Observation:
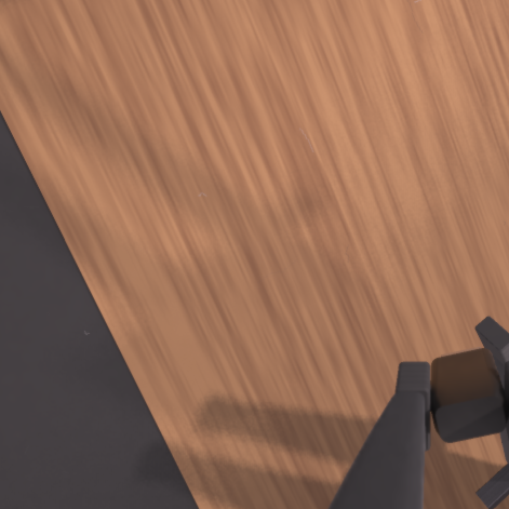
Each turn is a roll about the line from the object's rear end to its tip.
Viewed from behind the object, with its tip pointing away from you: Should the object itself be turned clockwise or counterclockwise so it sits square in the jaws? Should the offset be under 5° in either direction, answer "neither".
Clockwise
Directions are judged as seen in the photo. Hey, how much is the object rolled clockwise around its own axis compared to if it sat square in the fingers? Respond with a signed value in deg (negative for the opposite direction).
-12
